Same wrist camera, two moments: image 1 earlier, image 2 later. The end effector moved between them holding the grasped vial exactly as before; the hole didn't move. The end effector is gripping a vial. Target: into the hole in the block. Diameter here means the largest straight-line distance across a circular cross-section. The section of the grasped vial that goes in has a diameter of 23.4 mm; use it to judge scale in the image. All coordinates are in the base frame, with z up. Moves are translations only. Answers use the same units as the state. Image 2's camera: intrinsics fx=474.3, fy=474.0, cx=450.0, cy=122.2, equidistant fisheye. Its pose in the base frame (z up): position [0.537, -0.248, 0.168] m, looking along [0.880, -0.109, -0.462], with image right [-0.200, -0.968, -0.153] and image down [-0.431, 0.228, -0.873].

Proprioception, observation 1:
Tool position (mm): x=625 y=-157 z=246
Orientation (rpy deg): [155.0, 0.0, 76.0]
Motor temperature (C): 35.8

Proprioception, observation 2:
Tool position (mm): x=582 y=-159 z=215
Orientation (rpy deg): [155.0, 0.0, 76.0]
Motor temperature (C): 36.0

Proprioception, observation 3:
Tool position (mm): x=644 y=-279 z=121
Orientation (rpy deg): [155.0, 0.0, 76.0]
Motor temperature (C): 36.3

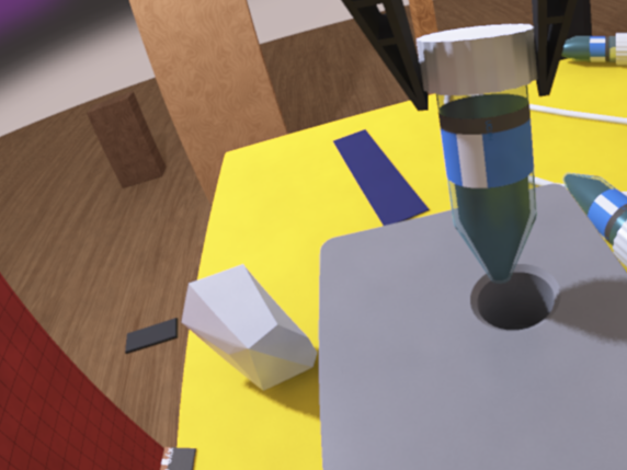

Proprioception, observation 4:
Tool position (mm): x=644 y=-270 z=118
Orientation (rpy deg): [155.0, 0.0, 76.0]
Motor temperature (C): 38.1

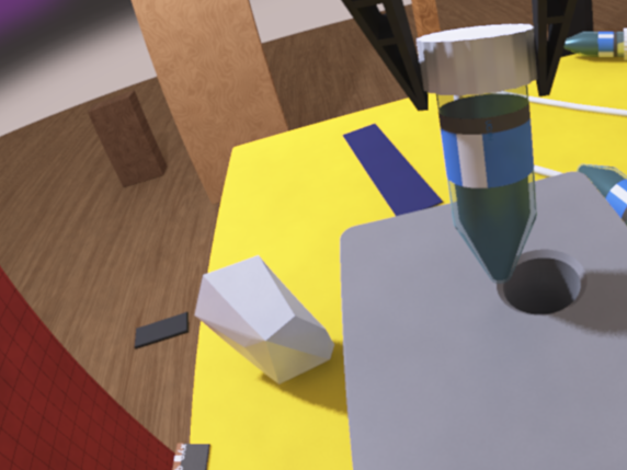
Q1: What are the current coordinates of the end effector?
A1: x=644 y=-270 z=118
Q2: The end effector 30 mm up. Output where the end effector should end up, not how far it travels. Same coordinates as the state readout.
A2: x=644 y=-270 z=148
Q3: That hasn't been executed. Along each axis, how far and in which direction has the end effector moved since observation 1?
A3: x=19 y=-113 z=-128
